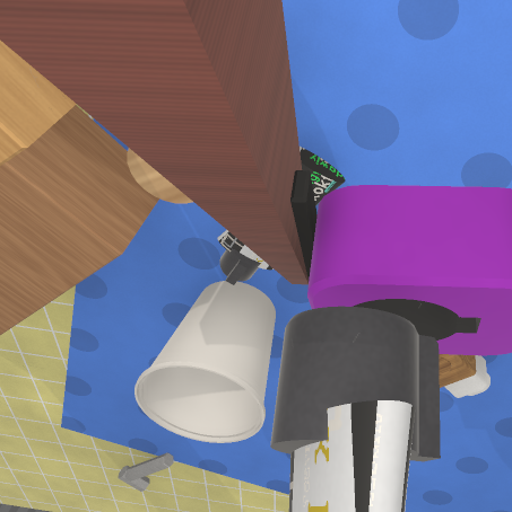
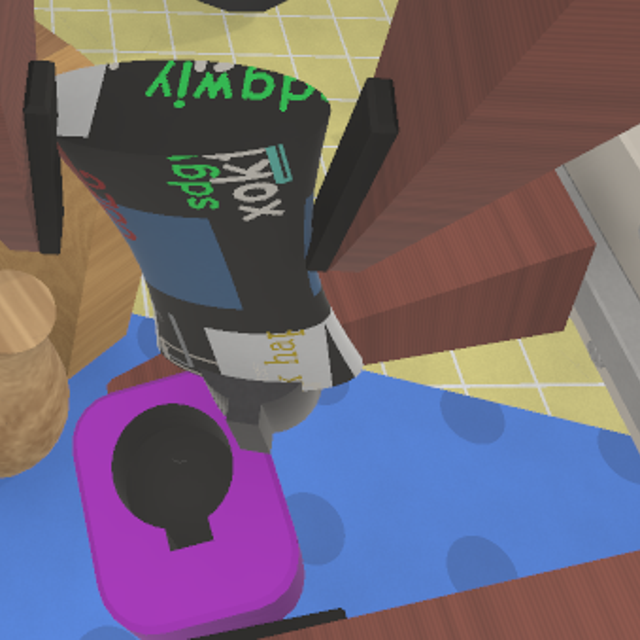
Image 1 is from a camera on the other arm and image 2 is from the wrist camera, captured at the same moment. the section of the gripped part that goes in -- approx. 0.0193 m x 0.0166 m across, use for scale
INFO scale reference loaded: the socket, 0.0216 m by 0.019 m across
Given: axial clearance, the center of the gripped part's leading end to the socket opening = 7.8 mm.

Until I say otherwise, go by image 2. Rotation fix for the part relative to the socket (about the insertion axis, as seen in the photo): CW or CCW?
CCW

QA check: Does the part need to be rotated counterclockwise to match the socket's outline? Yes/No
Yes

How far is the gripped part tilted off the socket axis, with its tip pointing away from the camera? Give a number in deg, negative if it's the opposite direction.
0

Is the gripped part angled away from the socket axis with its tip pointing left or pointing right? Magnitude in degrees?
Right, 2°

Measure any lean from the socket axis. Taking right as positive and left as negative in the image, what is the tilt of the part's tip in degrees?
2°

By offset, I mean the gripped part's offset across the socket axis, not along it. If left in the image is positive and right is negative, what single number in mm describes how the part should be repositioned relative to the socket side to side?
+18.0 mm

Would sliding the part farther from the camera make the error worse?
Yes

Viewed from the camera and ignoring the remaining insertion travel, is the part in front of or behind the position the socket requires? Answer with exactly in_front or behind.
behind
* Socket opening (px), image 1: (401, 323)
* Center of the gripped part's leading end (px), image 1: (352, 328)
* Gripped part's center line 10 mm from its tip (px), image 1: (347, 412)
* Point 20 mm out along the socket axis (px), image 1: (397, 460)
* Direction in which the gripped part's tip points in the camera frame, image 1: [0.04, -0.86, 0.50]
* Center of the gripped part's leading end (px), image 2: (265, 379)
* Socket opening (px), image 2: (171, 464)
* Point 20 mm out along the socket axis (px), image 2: (147, 421)
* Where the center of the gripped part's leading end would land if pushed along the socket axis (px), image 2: (270, 397)
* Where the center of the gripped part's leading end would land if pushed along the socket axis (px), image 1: (356, 272)

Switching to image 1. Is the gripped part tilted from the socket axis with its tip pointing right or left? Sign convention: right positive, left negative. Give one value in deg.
-1

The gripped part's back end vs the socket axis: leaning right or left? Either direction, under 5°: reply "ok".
ok

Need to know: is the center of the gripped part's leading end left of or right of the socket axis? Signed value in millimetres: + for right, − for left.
-6.7

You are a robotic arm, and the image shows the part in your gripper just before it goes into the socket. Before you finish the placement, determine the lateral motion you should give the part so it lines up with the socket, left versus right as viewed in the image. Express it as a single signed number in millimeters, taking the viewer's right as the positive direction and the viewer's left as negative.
+6.7 mm
